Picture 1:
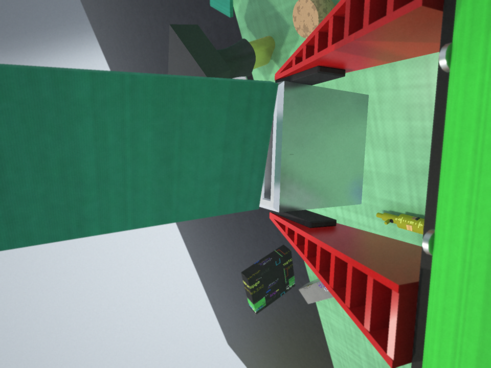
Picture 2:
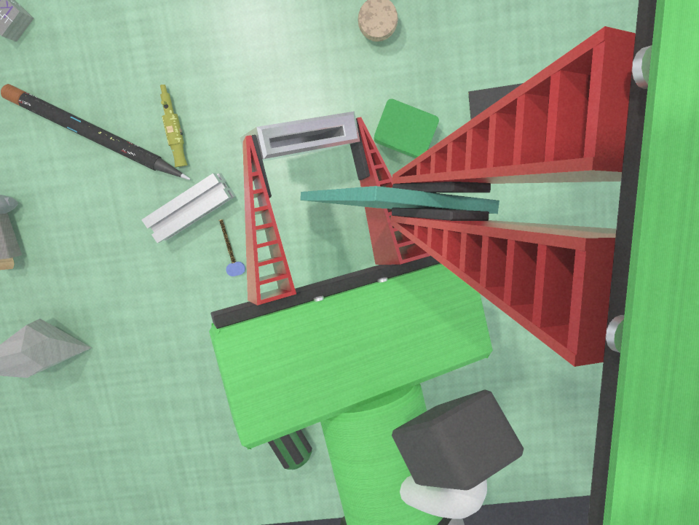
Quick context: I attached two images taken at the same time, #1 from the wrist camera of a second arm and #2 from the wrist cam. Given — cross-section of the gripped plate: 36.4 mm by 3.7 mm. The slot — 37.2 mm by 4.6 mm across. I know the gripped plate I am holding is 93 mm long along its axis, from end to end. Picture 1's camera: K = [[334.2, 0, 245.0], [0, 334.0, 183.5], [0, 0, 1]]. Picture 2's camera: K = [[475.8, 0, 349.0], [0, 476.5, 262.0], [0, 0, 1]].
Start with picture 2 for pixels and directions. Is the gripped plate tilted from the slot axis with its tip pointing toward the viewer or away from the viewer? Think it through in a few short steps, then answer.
If it were straight, the gripped plate would be seen about 21° from end-on
It's seen about 16° from end-on
Its tail end leans 21 - 16 = 5° toward the viewer, so its tip points away from the viewer
=> away
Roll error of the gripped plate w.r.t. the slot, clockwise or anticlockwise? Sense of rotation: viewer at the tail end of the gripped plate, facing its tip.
clockwise
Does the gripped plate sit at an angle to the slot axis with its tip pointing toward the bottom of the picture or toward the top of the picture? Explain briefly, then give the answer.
Tip at (340,200)
50 mm back along its center line: (380,200)
If it were straight, that would be at (390,202)
The difference has a component of 3.9 px toward the top of the picture
At about 2.87 px/mm, that's 3.9 / 2.87 = 1.4 mm
Its tail end leans asin(1.4 / 50) = 2° that way, so its tip points toward the bottom of the picture
=> down
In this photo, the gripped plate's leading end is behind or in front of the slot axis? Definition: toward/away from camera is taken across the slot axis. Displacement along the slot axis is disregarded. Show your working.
Picture 2: tip at (340,200), slot at (308,136)
Picture 1: tip at (264,149), slot at (268,152)
Let g be the gap along the axis, d the offset away from picture 2's camera, and s the offset downward in picture 2
s ≈ 30.5 mm
In picture 2 it looks 3.8 mm out along the axis: 0.31 g + 0.93 d - 0.2 s = 3.8
In picture 1 it looks 0.9 mm out along the axis: 0.81 g - 0.04 d - 0.59 s = 0.9
Solving: g = 23.5 mm, d = 2.8 mm
=> behind
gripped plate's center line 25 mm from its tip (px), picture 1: (179,153)
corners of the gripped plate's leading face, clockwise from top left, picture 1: (271,81), (279,83), (259,209), (253,203)
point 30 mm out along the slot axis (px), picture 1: (198,150)
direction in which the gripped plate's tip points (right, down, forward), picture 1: [0.86, -0.10, 0.50]
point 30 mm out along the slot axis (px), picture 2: (328,129)
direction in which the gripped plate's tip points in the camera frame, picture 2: [-0.30, -0.12, 0.95]
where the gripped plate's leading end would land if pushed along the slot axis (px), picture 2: (323,199)
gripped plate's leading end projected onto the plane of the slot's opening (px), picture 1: (324,150)
